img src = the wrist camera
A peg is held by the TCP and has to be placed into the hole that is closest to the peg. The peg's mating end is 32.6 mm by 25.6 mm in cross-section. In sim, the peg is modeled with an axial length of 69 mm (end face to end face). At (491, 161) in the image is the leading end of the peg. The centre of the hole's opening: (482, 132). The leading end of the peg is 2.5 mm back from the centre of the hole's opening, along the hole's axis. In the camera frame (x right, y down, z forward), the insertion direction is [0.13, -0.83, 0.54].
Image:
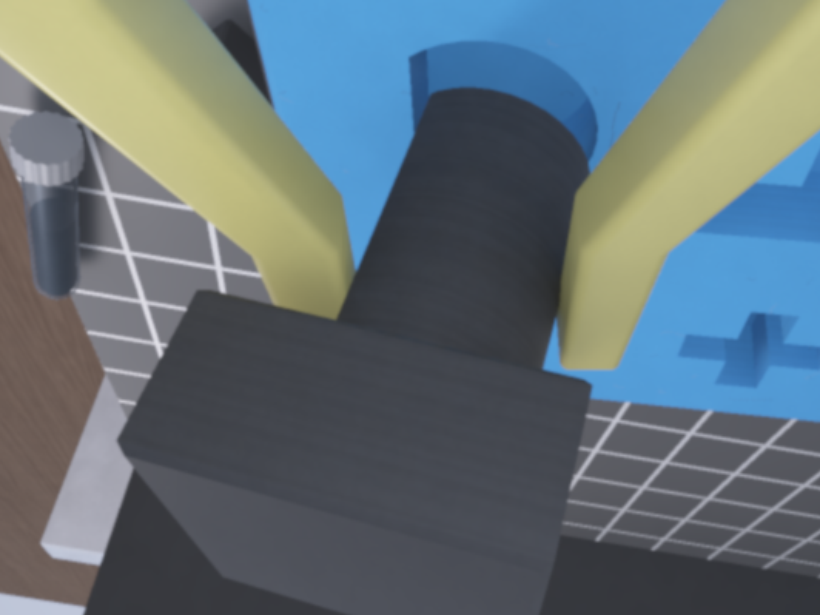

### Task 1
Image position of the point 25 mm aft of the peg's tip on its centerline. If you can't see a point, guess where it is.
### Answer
(448, 284)

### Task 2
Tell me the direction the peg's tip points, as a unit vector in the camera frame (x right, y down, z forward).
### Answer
[0.28, -0.81, 0.52]

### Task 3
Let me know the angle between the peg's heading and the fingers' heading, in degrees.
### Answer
90 degrees

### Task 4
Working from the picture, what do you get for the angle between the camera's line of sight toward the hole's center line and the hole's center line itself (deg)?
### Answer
45 degrees

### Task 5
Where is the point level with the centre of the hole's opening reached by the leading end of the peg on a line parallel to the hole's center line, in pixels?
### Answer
(492, 149)

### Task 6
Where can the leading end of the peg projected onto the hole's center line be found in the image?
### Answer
(480, 144)

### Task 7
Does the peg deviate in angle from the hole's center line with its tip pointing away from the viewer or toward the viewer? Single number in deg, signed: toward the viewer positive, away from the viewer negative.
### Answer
1

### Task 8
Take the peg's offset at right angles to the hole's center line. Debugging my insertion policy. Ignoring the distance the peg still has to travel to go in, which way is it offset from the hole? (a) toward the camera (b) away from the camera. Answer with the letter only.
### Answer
b

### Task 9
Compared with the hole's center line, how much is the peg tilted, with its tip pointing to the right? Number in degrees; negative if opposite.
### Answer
9

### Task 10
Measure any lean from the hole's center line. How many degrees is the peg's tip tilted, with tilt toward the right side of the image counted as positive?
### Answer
9°
